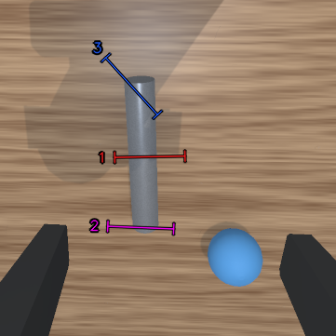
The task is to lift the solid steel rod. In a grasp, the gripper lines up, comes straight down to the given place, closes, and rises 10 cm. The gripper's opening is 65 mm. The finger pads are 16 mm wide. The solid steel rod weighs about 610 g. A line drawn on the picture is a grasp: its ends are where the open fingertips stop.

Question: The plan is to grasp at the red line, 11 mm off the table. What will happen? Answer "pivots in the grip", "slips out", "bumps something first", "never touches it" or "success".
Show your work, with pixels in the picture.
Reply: Open fingertips: (114, 157) and (185, 156)
Way in: clear.
The fingers overlap it by 15 mm from their tips.
Width at the pads: 25 mm
Once gripped, the pads press on it head-on.
Weight: about 610 g
Center of mass: (142, 158), 0 mm horizontally from the middle of where it's gripped
The pads can hold that.
Answer: success
